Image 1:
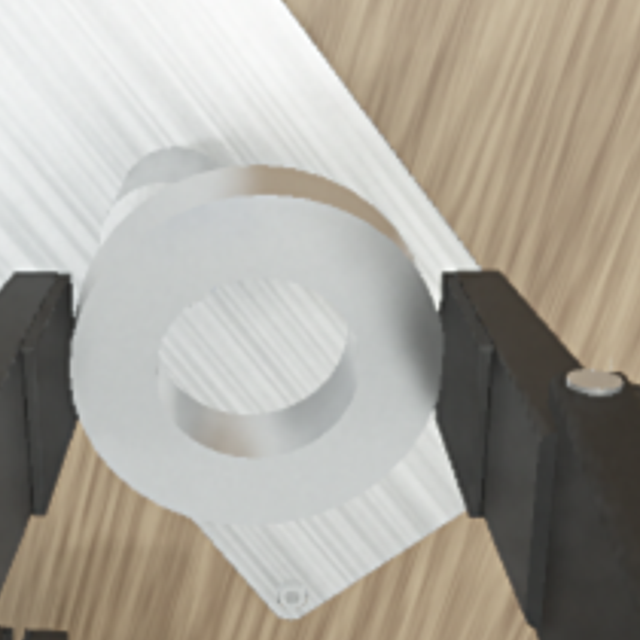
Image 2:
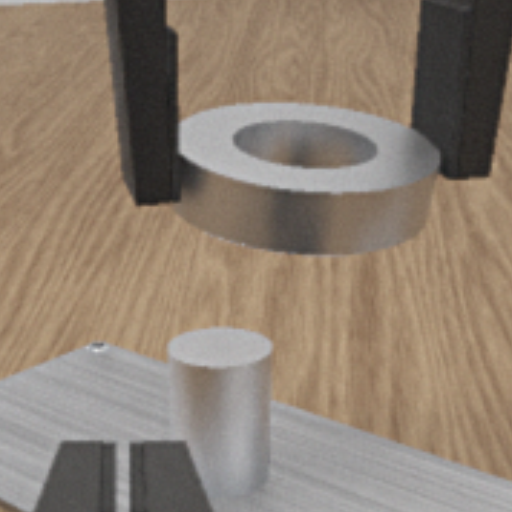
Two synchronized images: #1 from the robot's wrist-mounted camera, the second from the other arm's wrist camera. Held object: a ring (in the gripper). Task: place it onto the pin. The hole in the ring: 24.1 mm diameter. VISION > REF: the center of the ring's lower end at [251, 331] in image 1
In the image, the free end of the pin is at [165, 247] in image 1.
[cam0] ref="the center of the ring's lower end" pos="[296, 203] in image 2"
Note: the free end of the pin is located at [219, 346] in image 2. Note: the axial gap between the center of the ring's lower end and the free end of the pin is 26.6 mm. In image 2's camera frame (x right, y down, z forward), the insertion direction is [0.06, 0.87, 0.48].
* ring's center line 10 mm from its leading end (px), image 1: [258, 369]
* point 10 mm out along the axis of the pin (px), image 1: [160, 267]
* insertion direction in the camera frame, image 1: [0.03, -0.33, 0.94]
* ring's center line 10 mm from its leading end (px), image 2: [304, 146]
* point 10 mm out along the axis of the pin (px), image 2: [219, 295]
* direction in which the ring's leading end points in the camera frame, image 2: [-0.03, 0.81, 0.58]
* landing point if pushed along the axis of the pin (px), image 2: [291, 347]
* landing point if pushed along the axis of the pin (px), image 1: [252, 269]
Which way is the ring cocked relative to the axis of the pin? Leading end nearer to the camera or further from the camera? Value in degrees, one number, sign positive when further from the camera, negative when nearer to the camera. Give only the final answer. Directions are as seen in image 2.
5.9
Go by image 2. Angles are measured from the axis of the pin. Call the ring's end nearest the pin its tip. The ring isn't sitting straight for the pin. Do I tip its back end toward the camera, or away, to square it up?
Away
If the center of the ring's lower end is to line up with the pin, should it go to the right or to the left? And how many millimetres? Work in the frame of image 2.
13.1 mm left
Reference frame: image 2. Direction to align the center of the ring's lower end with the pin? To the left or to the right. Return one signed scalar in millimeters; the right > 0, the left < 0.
-13.1
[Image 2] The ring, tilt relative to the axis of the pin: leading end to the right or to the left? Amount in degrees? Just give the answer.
5.8 degrees left
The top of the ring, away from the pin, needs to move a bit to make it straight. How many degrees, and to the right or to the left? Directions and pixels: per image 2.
5.8° to the left
